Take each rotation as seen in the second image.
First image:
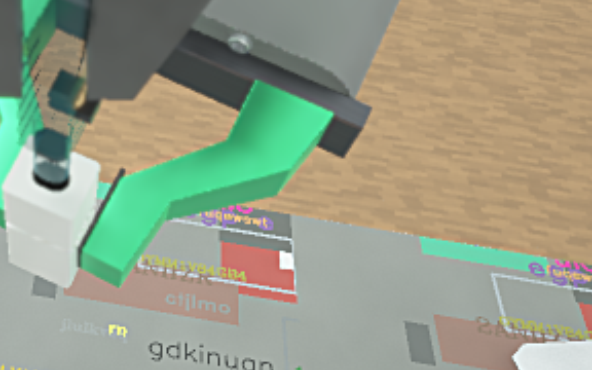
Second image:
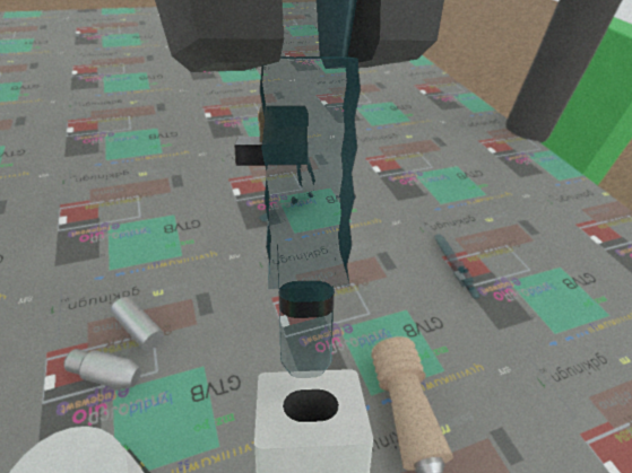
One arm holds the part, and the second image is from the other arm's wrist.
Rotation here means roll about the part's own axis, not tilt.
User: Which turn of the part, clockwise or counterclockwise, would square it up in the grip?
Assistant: counterclockwise
